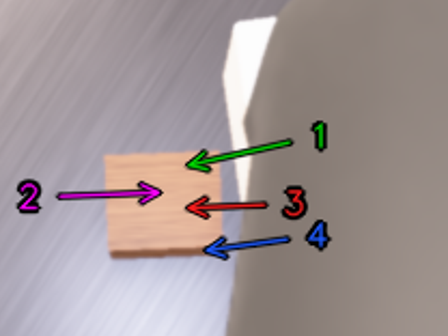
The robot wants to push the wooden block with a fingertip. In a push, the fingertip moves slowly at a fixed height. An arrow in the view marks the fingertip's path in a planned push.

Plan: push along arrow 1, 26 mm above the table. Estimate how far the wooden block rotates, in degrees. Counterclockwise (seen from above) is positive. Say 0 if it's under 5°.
10
